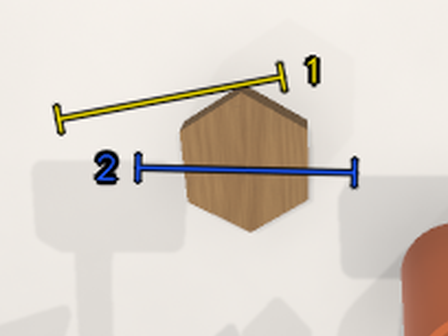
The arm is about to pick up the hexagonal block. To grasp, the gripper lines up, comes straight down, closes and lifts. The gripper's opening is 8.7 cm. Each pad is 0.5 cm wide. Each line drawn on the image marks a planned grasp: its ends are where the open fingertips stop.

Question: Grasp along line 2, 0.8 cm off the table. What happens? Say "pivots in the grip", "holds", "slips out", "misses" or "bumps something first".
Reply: holds
